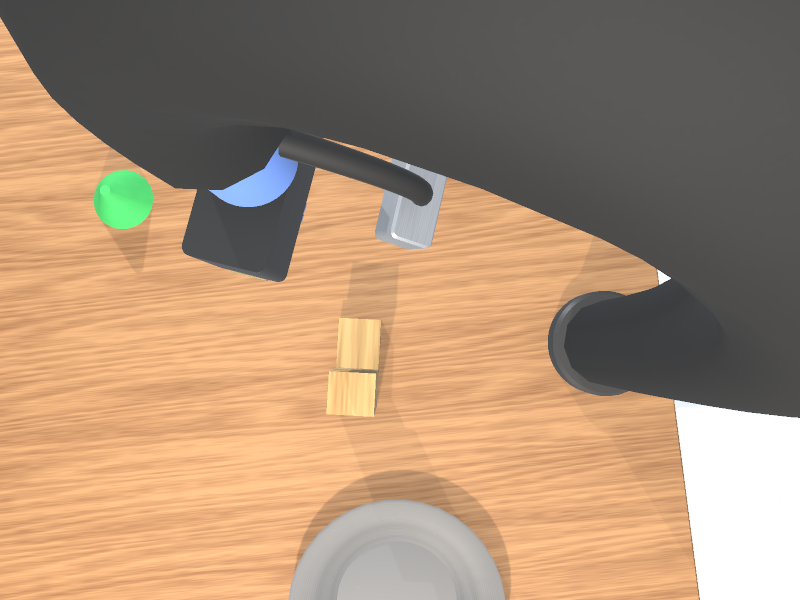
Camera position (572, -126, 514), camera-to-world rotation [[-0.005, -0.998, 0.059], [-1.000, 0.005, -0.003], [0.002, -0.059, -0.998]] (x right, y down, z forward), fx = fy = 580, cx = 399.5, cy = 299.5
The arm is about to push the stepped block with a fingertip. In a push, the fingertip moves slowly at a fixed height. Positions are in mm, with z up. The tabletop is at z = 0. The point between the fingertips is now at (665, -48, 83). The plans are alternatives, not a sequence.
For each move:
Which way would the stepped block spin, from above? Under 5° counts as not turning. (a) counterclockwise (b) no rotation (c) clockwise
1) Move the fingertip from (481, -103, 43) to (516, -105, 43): a
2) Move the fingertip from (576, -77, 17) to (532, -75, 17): a
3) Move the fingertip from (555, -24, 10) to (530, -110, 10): c
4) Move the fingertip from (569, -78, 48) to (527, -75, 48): a
